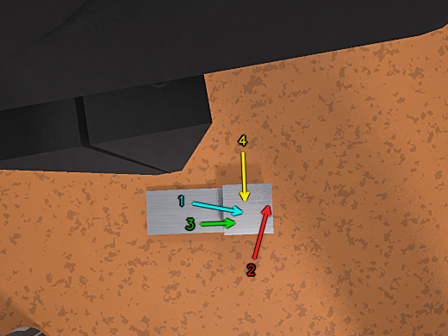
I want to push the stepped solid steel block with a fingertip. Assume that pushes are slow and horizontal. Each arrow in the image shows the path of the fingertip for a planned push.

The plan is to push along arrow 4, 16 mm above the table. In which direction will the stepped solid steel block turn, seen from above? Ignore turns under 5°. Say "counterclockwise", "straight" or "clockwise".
clockwise
